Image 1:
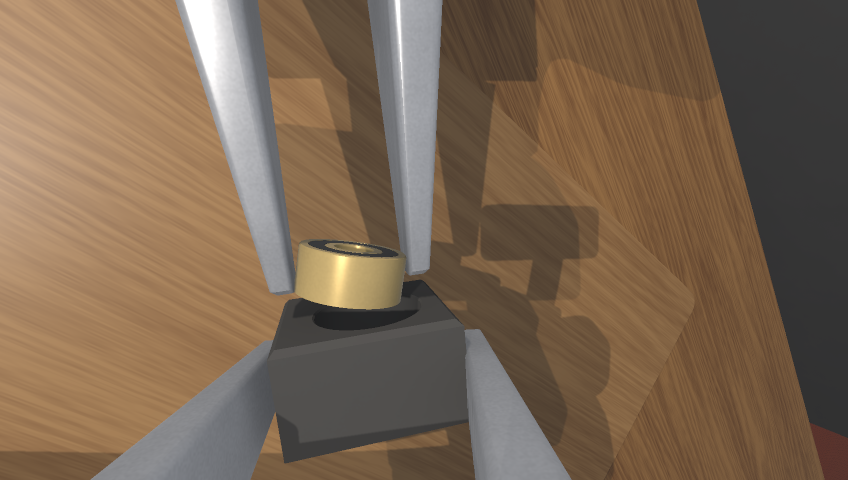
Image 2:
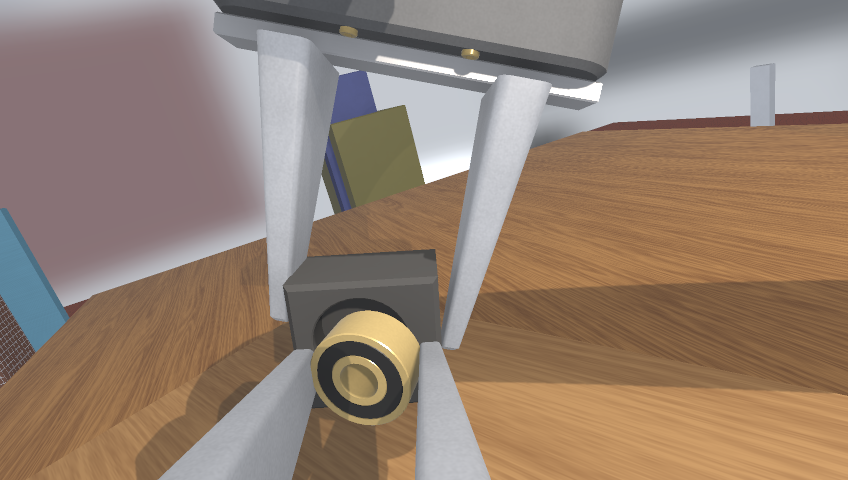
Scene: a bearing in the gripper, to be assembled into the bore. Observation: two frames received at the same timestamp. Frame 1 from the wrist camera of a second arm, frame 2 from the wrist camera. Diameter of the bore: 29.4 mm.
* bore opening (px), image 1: (368, 308)
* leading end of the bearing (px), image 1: (348, 293)
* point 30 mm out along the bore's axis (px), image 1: (354, 200)
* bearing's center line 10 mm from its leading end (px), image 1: (352, 257)
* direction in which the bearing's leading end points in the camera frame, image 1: [-0.15, 0.98, 0.10]
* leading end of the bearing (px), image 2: (375, 354)
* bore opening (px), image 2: (360, 343)
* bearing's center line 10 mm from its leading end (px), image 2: (362, 375)
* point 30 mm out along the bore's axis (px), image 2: (343, 409)
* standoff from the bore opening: 4.9 mm
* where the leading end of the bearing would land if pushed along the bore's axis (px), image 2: (377, 346)
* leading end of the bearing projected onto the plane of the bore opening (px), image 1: (350, 310)
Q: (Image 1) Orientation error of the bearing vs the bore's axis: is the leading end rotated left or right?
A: left
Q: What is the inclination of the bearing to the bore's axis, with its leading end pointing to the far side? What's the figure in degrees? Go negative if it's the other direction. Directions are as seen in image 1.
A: -2
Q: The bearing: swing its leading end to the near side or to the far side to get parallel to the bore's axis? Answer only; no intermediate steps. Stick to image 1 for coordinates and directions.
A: far side
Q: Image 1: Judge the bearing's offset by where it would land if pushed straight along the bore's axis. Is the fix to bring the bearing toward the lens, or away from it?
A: Toward the lens, 1.0 mm.
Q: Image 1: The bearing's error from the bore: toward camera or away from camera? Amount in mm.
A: Away from camera, 1.0 mm.
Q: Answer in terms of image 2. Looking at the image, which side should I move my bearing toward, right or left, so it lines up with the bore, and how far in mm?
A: Left, 4.9 mm
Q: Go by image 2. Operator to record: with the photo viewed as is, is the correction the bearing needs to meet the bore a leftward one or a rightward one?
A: Leftward
